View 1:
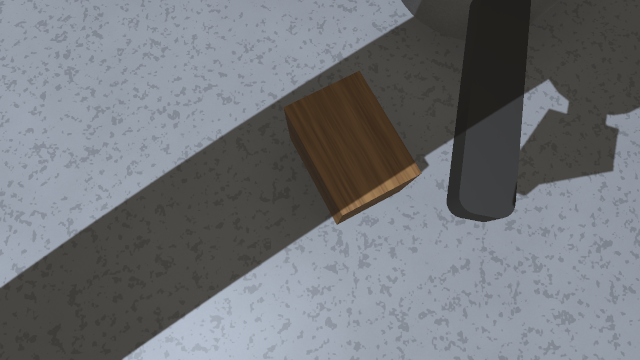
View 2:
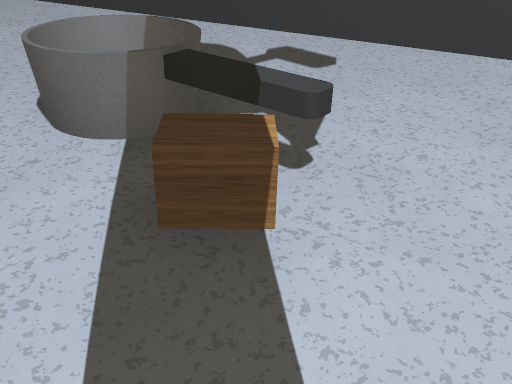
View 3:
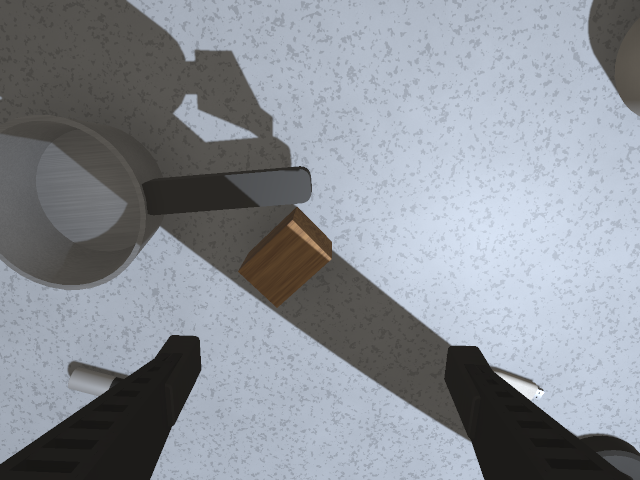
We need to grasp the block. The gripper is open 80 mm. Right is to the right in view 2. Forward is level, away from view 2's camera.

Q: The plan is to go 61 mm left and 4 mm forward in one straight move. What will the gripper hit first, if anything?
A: Nothing
